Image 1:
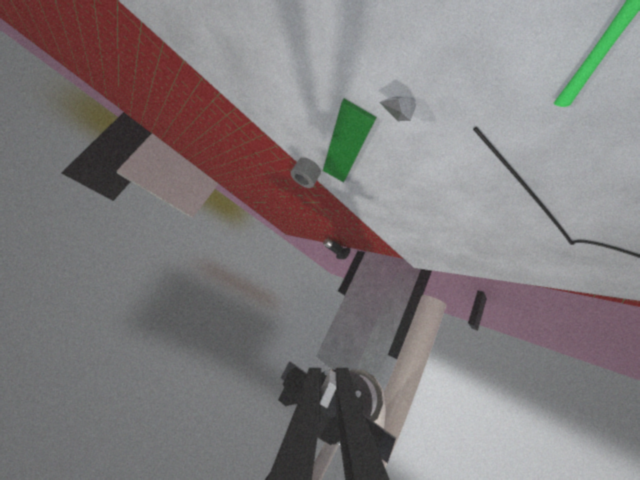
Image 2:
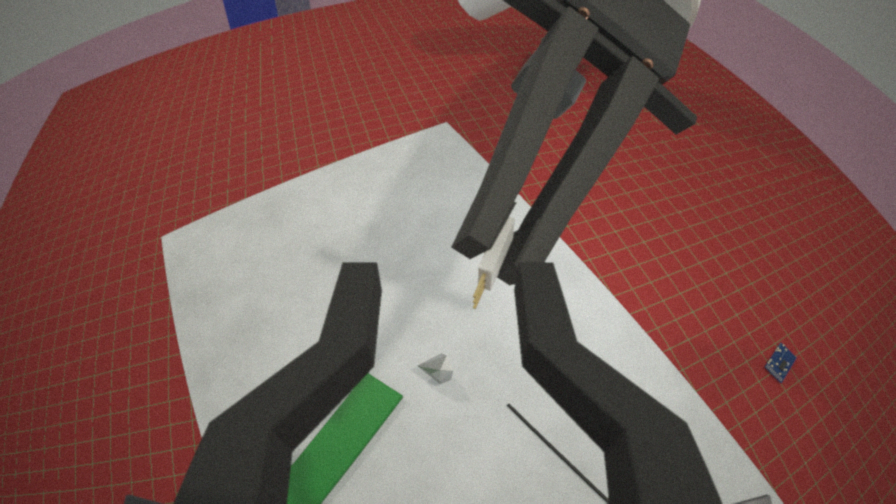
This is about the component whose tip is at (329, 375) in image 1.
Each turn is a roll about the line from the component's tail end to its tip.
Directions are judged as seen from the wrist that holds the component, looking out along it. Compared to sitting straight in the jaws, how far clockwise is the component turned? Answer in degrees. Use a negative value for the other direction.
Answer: +27
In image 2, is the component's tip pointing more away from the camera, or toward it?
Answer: Toward
